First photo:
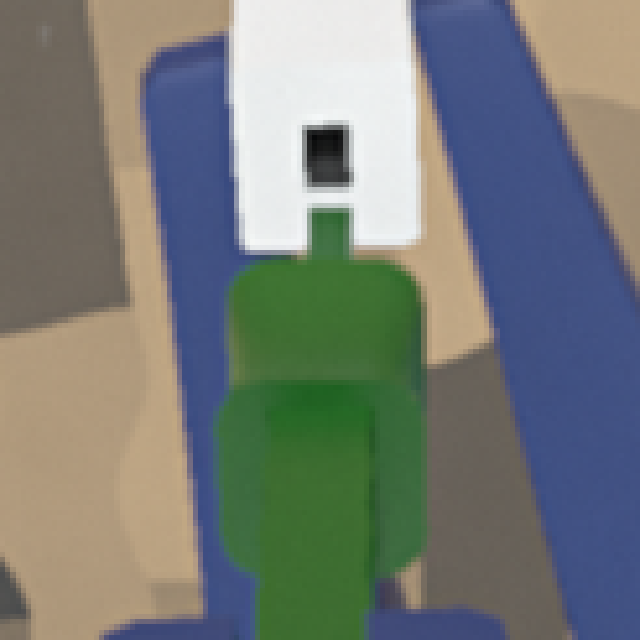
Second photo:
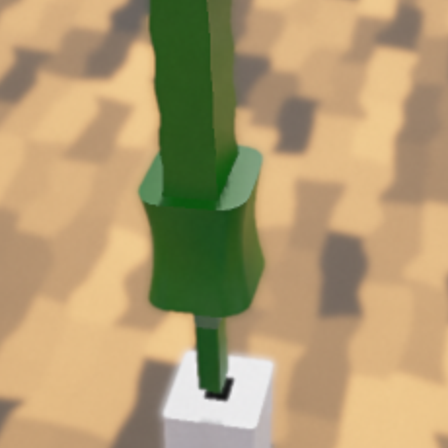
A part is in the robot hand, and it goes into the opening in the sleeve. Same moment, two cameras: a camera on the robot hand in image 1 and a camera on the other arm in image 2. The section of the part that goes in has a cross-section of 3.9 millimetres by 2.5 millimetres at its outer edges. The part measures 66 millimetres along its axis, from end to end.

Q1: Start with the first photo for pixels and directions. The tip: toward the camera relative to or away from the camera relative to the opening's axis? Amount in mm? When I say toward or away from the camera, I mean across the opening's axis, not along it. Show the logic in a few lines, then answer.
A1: The first photo: tip at (331, 234), opening at (327, 156)
The second photo: tip at (213, 380), opening at (219, 388)
Let g be the gap along the axis, d the offset away from the first photo's camera, and s the offset to the right in the first photo
s ≈ 0.1 mm
In the first photo it looks 4.3 mm out along the axis: 0.46 g + 0.89 d = 4.3
In the second photo it looks 0.9 mm out along the axis: 0.77 g - 0.63 d - 0.15 s = 0.9
Solving: g = 3.6 mm, d = 3.0 mm
So: Away, 3.0 mm
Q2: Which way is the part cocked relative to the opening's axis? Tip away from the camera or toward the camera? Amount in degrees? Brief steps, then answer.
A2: If it were straight, the part would be seen about 29° from end-on
It's seen about 30° from end-on
Its tail end leans 30 - 29 = 1° away from the camera, so its tip points toward the camera
So: Toward, 1°
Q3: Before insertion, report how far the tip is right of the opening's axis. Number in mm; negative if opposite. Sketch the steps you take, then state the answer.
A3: Tip at (331, 234), opening at (327, 156)
Gap along the axis ≈ 3.6 mm
Pushed straight in, it lands at (330, 203)
Its miss has a component of 2.3 px right
Scale that way ≈ 17.89 px/mm
Offset = 2.3 / 17.89 = 0.1 mm
So: 0.1
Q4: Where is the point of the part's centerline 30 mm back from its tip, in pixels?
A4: (319, 546)
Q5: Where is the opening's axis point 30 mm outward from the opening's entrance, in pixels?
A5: (334, 448)
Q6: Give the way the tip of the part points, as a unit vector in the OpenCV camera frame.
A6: [0.01, -0.50, 0.86]
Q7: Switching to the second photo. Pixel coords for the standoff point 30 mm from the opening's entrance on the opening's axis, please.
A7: (216, 138)
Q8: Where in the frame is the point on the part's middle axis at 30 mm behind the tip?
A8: (198, 119)
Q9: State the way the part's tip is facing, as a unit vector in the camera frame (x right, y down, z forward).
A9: [0.04, 0.77, 0.64]
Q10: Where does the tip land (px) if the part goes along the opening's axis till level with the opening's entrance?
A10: (214, 406)
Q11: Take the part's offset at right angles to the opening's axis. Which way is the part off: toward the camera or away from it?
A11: Toward the camera, 2.9 mm.
